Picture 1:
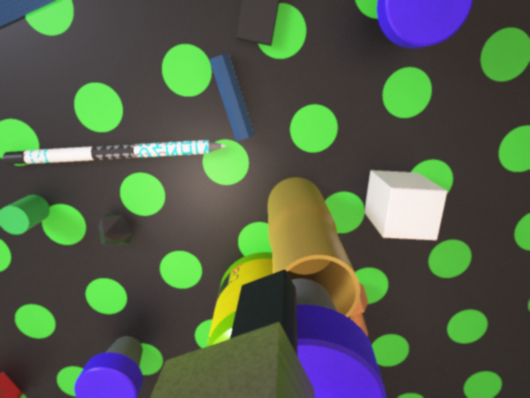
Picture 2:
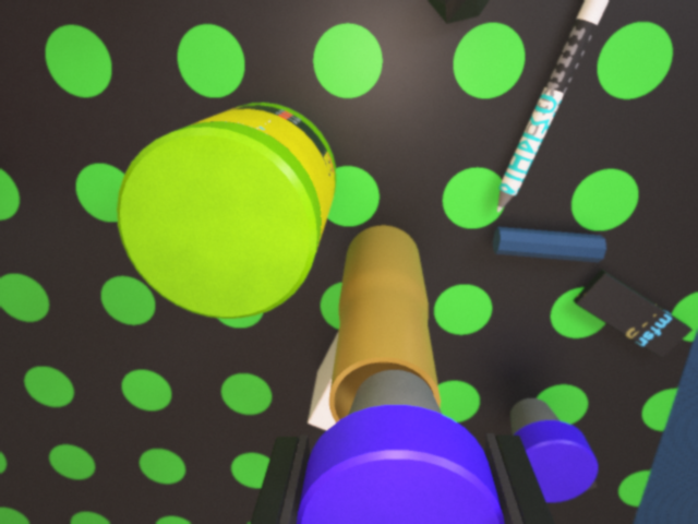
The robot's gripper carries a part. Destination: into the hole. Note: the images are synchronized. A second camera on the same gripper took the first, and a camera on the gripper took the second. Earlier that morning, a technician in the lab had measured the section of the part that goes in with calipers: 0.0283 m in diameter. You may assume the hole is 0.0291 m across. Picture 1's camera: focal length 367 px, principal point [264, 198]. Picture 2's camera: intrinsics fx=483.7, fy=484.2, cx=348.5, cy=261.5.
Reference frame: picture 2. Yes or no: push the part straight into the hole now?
No. Tilt the part's rear end 4° away from the viewer, pivoting on its leading end. Shift the part 3 mm to the left and 6 mm away from the viewer. Then push it straight in.
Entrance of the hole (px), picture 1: [316, 294]
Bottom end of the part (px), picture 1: [301, 305]
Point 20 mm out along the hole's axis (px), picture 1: [325, 328]
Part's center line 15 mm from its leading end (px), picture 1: [302, 334]
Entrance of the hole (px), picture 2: [384, 403]
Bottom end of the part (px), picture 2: [394, 404]
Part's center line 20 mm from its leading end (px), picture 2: [396, 457]
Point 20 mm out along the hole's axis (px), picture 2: [384, 456]
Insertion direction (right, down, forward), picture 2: [0.06, -0.40, 0.92]
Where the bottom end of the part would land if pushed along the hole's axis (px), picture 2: [393, 387]
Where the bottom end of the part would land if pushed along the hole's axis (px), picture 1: [299, 293]
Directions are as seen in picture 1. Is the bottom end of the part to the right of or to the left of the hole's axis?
Left
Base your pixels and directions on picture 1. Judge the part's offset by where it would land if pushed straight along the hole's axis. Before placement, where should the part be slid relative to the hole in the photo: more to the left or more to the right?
It should be slid more to the right.
